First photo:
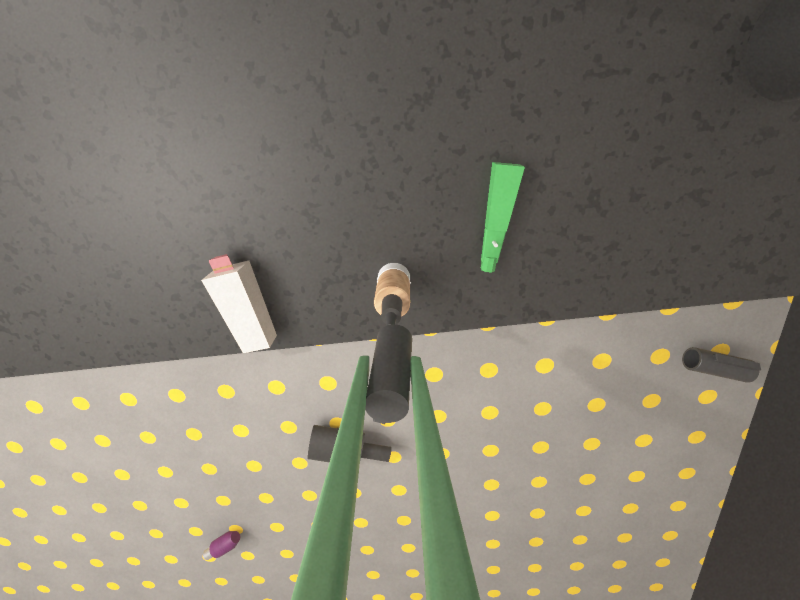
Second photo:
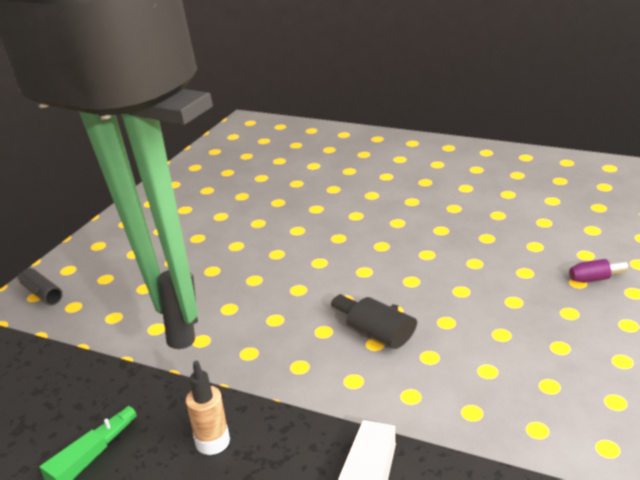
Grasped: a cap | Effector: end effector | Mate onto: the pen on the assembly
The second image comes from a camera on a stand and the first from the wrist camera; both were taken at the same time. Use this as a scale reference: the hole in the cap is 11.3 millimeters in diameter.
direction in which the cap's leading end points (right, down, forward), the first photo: [0.07, -0.48, 0.87]
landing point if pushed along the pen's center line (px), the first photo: (395, 318)
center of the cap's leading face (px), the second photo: (180, 340)
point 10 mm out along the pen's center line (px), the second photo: (192, 347)
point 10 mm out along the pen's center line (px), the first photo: (389, 339)
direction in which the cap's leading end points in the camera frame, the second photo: [0.00, 0.86, 0.51]
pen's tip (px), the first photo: (390, 327)
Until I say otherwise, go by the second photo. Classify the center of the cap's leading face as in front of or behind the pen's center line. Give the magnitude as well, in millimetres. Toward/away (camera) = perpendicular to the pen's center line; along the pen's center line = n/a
in front, 1 mm
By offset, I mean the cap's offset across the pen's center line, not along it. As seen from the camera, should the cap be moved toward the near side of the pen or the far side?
far
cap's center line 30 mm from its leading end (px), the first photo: (388, 391)
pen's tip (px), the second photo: (195, 362)
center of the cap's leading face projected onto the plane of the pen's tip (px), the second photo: (186, 366)
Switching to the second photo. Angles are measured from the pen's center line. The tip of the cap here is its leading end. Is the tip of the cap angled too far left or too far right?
Too far left
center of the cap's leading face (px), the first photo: (394, 338)
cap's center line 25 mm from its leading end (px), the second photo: (176, 298)
